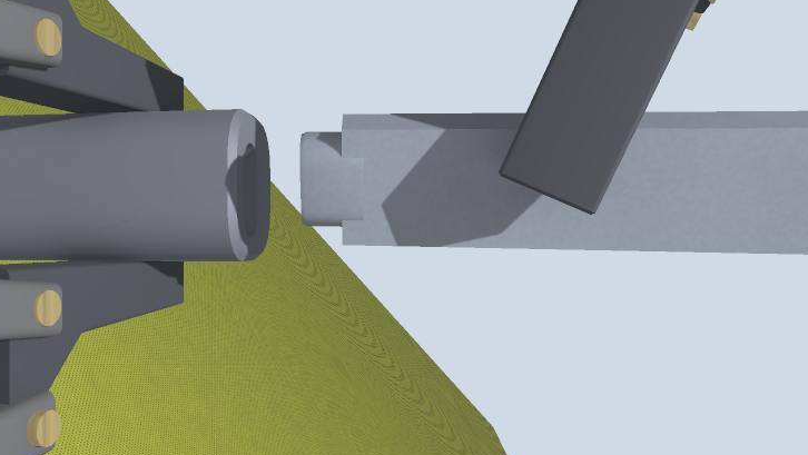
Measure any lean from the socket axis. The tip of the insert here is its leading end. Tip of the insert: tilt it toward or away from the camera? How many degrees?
Away, 6°

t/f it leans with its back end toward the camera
false

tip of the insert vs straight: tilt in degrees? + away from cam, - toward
-6°

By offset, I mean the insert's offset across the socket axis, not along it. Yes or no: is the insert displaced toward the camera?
Yes

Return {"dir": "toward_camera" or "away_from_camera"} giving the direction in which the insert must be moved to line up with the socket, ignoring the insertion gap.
{"dir": "away_from_camera"}

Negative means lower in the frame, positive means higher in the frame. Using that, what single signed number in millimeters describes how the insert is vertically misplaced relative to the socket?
+1.5 mm

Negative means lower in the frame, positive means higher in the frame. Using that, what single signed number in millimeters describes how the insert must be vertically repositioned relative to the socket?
-1.5 mm
